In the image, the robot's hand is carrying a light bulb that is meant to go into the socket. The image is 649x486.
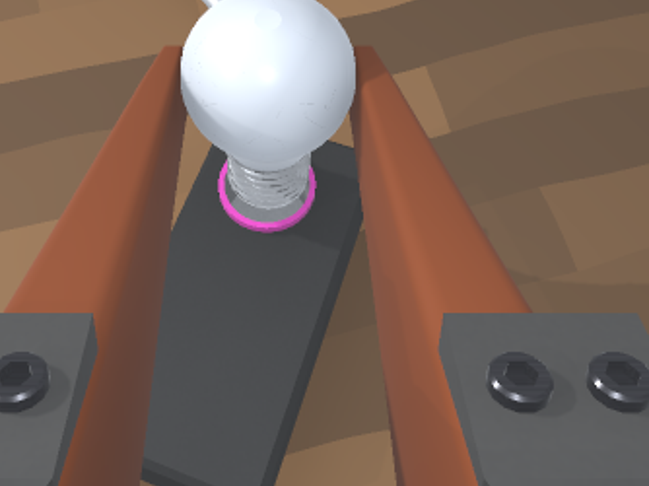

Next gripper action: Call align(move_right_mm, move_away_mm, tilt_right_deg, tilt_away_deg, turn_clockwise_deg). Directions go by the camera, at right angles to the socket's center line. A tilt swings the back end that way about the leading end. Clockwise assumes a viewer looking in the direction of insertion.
align(-0.3, 0.2, 0, 0, 0)
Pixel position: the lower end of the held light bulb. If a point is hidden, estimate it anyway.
x=268, y=175
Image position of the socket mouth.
x=267, y=183
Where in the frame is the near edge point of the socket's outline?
x=267, y=222
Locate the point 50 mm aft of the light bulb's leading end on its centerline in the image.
x=267, y=23
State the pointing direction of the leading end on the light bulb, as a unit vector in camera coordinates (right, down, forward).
[0.00, 0.56, 0.83]
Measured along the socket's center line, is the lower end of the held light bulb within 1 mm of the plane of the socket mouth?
No
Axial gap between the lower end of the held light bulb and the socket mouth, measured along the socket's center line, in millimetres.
4 mm
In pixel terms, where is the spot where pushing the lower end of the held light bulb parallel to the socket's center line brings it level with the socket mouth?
x=268, y=184
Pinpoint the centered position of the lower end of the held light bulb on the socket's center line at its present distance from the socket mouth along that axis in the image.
x=267, y=174
